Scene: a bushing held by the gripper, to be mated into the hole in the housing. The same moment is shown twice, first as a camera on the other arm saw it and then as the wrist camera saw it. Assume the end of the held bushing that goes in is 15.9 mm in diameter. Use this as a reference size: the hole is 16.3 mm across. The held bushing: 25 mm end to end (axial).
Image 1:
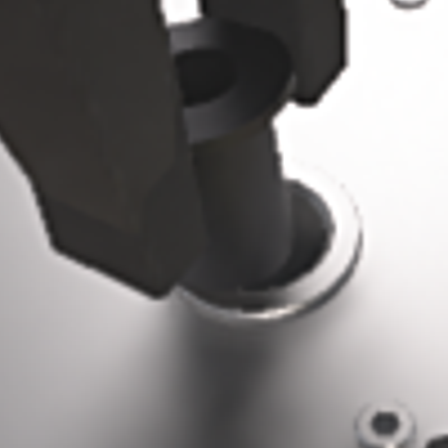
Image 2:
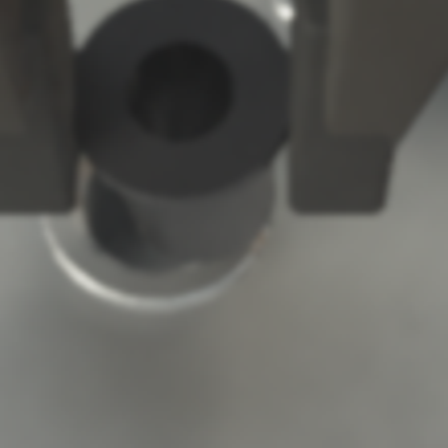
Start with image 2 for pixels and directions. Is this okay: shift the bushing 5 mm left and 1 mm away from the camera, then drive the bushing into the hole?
Not yet. Swing the bushing's tail end 4.4° right and 6.0° away from the camera, pivoting on its tip. Then make that move, and push it straight in.
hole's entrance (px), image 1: [259, 231]
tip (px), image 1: [228, 242]
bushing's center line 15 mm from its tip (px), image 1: [206, 146]
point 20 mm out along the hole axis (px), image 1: [243, 117]
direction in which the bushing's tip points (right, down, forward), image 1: [0.02, 0.70, 0.71]
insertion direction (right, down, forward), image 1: [-0.04, 0.62, 0.78]
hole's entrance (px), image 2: [156, 198]
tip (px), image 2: [202, 192]
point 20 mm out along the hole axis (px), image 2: [149, 100]
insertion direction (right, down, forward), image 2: [-0.01, 0.36, 0.93]
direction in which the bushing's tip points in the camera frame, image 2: [0.06, 0.26, 0.96]
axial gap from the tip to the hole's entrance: 3 mm
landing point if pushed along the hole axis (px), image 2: [202, 205]
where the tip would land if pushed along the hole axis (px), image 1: [231, 257]

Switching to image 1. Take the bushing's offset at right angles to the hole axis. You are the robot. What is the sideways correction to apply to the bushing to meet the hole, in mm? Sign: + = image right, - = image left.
+4 mm

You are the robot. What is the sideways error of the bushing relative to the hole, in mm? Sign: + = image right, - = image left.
-4 mm
